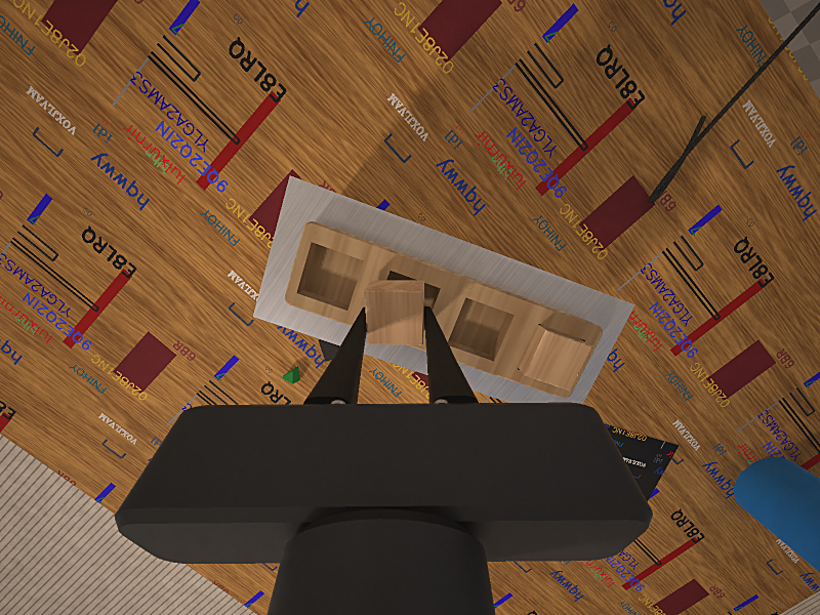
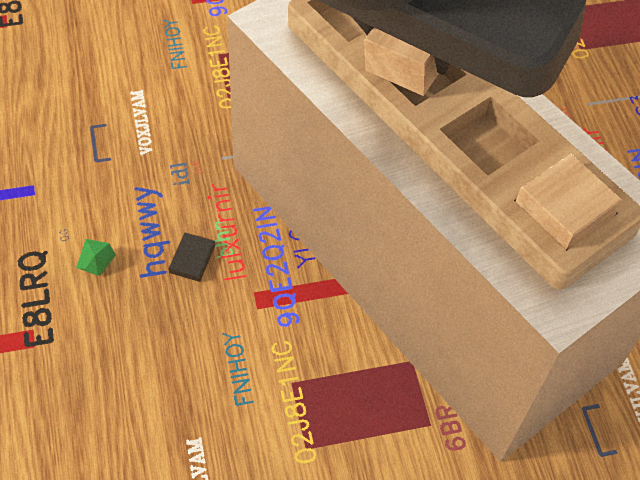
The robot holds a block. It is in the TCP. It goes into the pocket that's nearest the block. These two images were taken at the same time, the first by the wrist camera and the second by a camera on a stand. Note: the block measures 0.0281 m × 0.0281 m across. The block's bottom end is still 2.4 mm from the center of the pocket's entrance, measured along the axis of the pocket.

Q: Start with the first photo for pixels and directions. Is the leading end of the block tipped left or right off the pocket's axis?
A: Right
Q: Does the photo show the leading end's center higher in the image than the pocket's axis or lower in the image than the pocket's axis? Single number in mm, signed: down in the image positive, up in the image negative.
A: 0.0
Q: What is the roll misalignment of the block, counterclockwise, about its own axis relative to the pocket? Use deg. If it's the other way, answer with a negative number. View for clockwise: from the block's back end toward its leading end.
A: 20
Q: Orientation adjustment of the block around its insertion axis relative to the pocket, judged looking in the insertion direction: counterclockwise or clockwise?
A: clockwise
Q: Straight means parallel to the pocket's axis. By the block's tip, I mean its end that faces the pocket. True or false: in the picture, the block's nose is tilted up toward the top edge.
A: True
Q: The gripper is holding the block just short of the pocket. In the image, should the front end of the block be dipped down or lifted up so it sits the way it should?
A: down
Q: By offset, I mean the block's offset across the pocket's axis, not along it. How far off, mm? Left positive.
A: 4.4 mm
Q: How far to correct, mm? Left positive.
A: -4.4 mm
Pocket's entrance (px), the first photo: [406, 304]
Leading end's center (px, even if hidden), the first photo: [398, 305]
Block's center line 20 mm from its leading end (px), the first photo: [394, 318]
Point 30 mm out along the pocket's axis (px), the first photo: [406, 317]
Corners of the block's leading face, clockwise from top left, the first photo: [372, 281], [423, 281], [422, 328], [375, 327]
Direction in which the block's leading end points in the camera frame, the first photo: [0.06, -0.32, 0.94]
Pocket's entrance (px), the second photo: [418, 68]
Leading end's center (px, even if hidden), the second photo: [410, 60]
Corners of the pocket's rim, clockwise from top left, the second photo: [370, 63], [421, 33], [466, 74], [415, 106]
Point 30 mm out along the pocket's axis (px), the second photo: [427, 19]
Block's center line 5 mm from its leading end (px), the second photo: [410, 53]
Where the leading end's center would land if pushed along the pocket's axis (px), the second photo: [409, 64]
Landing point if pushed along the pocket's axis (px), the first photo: [398, 304]
